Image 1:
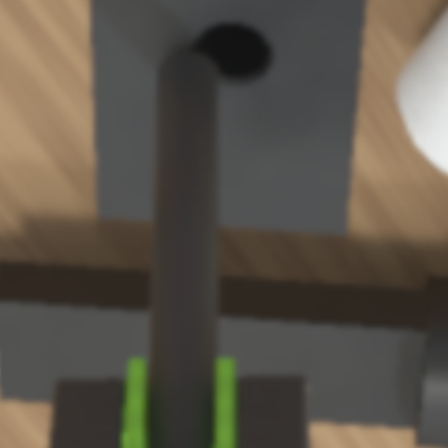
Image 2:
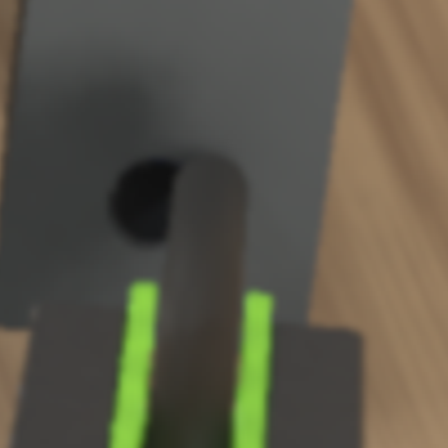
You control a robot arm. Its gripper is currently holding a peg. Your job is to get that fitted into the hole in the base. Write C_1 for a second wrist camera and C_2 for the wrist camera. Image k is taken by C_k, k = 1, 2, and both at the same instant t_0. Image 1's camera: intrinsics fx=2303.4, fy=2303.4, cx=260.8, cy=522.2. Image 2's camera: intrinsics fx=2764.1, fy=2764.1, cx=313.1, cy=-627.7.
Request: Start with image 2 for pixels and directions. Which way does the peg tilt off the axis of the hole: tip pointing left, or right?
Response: right
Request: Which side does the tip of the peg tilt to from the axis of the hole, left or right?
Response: right
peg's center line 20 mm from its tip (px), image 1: (184,292)
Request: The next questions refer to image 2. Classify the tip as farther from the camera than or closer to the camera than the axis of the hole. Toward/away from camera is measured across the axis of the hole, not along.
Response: closer
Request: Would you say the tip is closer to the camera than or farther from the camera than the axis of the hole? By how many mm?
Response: 1 mm closer
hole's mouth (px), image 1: (232,54)
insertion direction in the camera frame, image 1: [0.07, -0.79, 0.60]
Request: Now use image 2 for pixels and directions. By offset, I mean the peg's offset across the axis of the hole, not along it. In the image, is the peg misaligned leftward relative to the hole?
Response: No
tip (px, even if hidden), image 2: (211,186)
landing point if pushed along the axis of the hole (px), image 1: (188,67)
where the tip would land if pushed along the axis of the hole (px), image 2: (211,185)
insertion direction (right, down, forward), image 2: [-0.08, -0.10, 0.99]
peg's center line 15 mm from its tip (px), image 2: (201,302)
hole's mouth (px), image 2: (156,204)
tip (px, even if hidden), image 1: (187,69)
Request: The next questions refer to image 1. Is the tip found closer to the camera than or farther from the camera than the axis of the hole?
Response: farther
